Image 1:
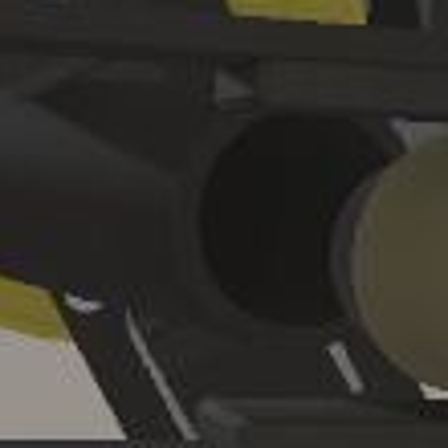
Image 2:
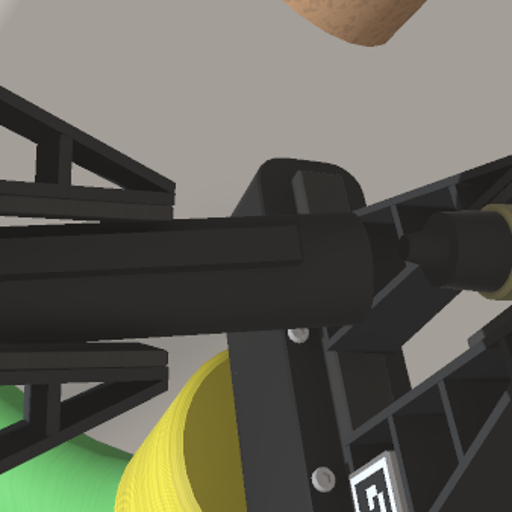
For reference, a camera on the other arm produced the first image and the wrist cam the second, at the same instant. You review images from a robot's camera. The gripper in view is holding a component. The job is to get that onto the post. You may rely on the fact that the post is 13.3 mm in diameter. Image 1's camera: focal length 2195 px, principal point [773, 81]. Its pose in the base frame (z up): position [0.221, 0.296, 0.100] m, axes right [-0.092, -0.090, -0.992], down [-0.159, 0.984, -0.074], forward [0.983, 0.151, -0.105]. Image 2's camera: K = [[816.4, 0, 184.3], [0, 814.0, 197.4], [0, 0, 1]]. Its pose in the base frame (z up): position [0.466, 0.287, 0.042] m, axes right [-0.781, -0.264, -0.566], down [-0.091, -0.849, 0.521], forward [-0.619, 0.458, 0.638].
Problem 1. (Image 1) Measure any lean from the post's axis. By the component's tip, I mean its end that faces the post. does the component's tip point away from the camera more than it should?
yes
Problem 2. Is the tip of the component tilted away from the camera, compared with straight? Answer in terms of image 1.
Yes
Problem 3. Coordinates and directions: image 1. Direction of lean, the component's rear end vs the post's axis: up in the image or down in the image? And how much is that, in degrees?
1.4° up
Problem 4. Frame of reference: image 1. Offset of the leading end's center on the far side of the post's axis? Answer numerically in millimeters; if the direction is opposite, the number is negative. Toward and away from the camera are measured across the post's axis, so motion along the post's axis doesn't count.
-3.8
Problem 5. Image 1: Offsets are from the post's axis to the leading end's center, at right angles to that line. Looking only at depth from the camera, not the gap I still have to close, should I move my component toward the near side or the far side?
Toward the far side.
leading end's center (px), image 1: [303, 217]
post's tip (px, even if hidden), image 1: [391, 251]
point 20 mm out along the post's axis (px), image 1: [298, 241]
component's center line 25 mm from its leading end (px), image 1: [167, 198]
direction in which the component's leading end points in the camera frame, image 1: [0.59, 0.01, -0.81]
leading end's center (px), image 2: [354, 268]
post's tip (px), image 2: [403, 247]
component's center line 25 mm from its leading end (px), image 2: [197, 276]
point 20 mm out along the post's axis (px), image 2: [282, 242]
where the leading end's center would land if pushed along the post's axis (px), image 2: [396, 269]
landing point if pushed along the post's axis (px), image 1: [337, 219]
